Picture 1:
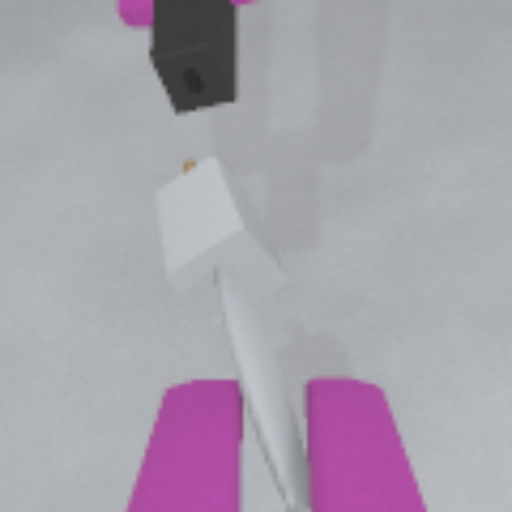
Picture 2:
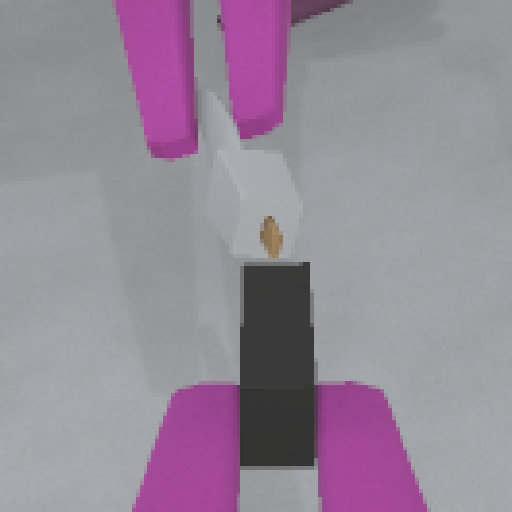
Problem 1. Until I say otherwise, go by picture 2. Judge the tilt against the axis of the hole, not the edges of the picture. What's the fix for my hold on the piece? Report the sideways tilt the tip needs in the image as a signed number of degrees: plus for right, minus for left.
-14°
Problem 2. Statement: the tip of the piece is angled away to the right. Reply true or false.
true
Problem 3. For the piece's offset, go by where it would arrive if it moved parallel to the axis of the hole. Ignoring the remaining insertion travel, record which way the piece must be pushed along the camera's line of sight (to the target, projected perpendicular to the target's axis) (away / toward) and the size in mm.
Toward, 1.3 mm
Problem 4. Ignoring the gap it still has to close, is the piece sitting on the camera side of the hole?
No
